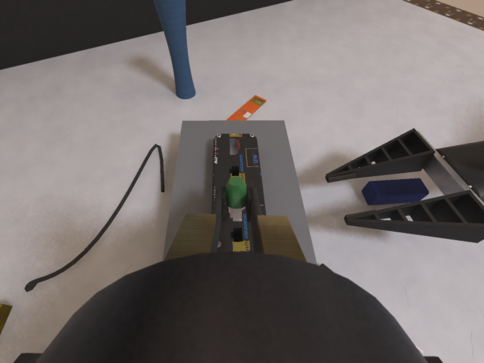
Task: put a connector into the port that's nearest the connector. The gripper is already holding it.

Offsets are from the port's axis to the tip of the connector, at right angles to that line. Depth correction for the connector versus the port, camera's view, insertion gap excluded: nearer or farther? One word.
nearer
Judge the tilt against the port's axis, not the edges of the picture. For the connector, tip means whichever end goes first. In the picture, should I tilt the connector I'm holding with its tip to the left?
Yes
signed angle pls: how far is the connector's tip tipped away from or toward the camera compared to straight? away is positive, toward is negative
-14°
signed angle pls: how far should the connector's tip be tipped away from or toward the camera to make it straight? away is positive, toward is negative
+14°
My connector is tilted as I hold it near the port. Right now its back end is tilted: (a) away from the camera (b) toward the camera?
a
